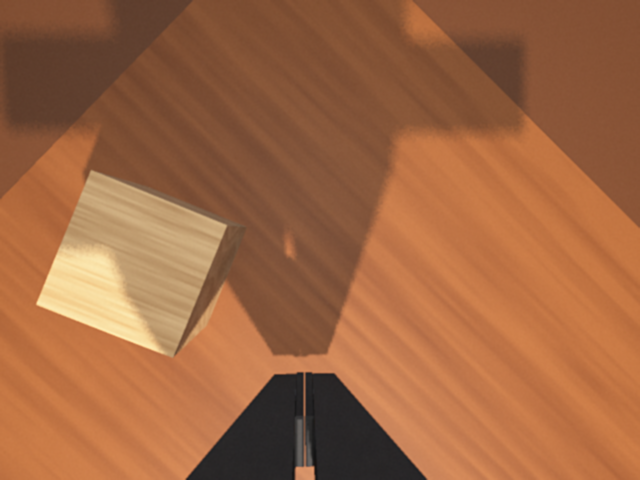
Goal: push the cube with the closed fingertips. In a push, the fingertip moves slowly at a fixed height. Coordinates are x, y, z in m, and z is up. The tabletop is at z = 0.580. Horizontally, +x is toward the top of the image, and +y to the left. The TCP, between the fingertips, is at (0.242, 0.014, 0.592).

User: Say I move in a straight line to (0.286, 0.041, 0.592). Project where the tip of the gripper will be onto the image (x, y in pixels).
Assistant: (188, 207)

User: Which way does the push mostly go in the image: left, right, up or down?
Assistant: up

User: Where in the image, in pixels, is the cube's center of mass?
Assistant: (158, 259)

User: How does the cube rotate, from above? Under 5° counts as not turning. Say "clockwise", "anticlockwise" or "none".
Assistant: anticlockwise
